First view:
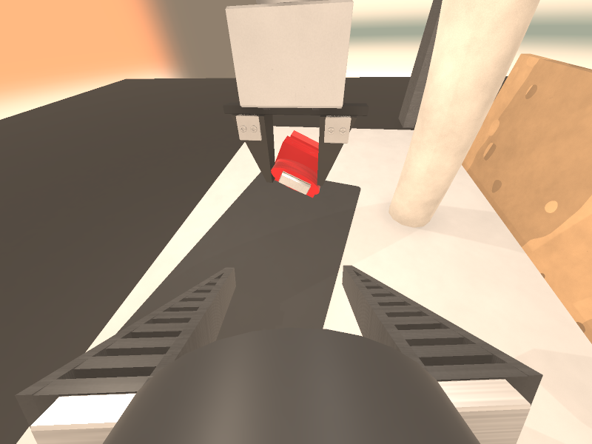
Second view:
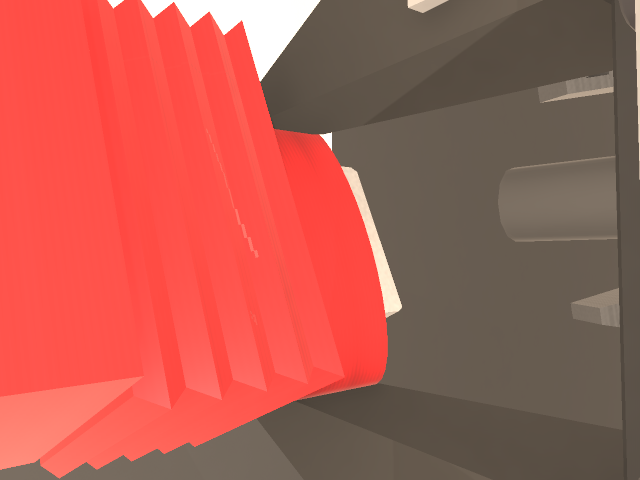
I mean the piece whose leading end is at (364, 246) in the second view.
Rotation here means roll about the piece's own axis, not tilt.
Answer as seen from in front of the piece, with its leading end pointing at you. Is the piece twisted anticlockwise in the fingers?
no
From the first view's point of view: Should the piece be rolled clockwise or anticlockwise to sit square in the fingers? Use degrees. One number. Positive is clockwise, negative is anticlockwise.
-24
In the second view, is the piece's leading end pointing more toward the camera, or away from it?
away
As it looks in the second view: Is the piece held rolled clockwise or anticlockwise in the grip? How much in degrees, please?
anticlockwise, 24°
